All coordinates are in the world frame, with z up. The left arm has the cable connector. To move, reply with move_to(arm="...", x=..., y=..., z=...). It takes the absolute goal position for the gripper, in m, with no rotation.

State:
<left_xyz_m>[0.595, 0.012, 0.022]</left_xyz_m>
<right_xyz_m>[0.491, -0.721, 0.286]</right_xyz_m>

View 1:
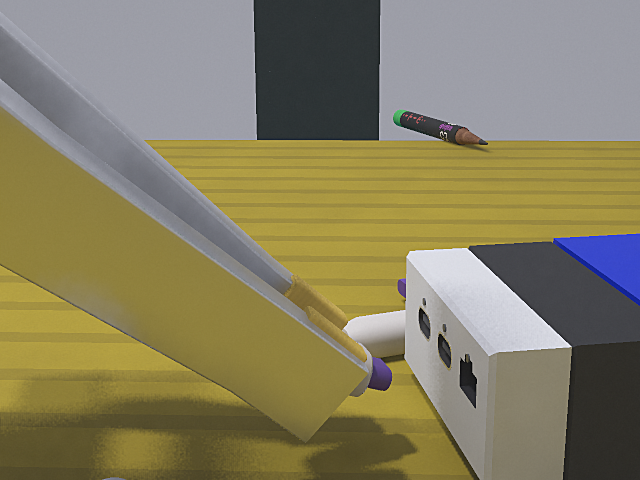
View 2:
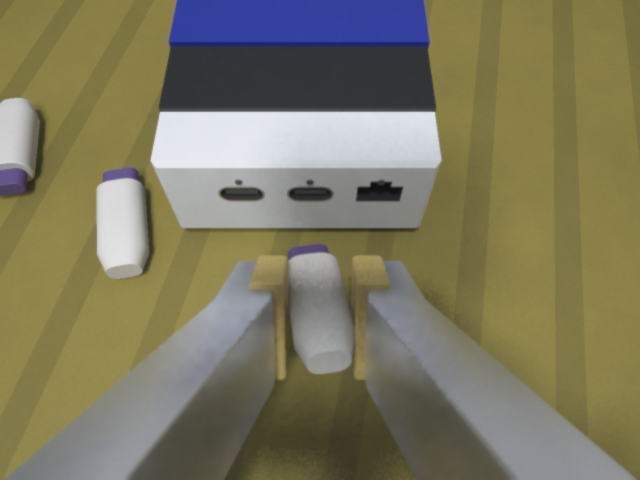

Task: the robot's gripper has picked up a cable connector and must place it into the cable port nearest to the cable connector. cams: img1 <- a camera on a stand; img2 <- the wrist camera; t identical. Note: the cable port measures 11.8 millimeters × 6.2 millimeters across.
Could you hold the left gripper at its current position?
move_to(arm="left", x=0.595, y=0.012, z=0.022)
